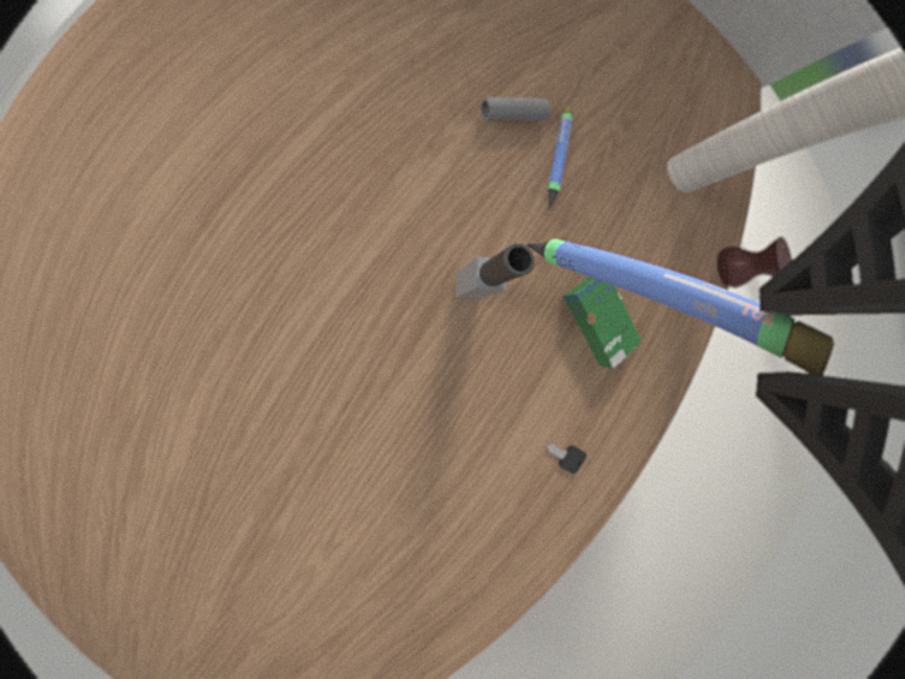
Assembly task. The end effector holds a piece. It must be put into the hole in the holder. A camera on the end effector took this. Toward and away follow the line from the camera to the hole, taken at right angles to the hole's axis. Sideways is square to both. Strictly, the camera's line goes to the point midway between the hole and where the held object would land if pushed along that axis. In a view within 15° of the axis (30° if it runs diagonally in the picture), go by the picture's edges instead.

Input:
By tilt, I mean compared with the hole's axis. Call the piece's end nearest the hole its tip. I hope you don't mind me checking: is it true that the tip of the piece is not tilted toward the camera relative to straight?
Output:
No

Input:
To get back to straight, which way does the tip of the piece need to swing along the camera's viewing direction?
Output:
Away from the camera

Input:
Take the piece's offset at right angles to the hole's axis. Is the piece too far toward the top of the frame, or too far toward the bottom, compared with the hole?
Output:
Too far toward the top

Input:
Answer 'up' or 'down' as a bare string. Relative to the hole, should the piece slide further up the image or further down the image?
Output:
down

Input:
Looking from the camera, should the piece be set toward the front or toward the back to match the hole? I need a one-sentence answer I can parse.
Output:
It should be set toward the front.

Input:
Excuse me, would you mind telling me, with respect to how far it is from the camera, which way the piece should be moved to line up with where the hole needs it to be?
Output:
Nearer the camera

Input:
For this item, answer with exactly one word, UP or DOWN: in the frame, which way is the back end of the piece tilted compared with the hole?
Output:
DOWN

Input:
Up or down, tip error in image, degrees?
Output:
Up 25°
